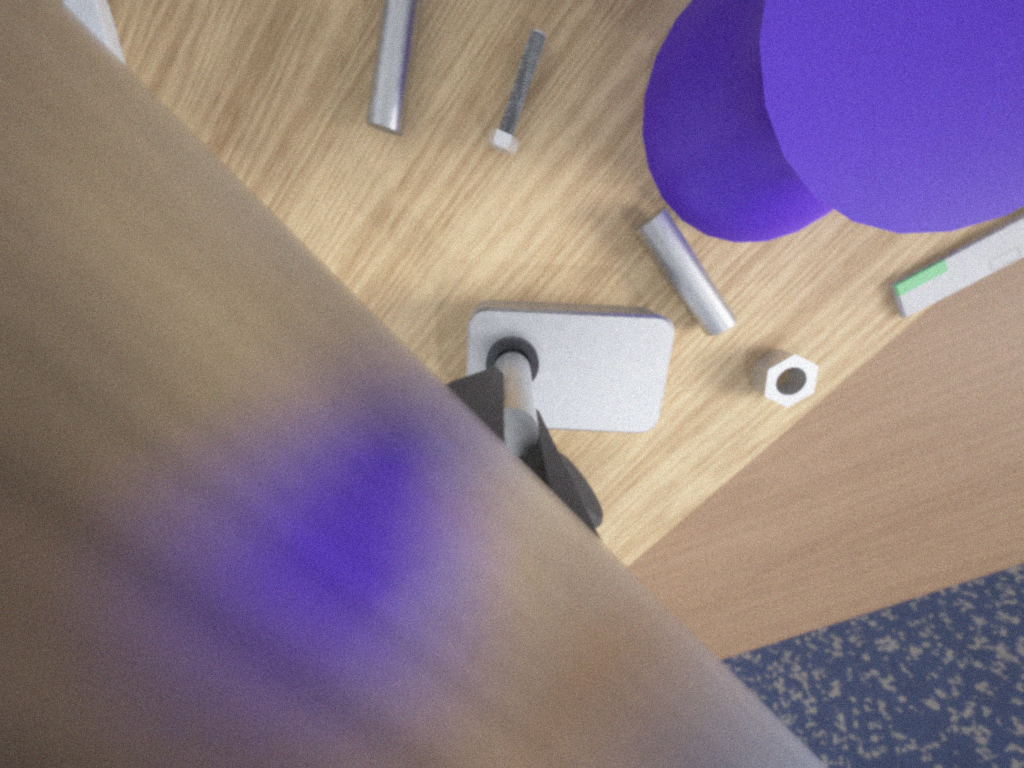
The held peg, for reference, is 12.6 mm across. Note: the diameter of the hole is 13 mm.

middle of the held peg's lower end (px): [512, 370]
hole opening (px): [512, 365]
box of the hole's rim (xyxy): [494, 347, 530, 382]
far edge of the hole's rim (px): [512, 382]
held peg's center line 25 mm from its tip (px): [511, 394]
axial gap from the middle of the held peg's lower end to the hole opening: 5.2 mm
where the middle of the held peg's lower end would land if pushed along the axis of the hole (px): [512, 365]
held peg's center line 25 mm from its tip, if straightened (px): [512, 395]
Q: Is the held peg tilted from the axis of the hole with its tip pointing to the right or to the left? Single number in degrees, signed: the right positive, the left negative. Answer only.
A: 0.3
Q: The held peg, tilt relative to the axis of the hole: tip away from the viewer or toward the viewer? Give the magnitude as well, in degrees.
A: 0.4° away
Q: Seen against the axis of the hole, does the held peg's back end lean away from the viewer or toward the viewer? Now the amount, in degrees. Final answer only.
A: 0.4° toward
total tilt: 0.5°
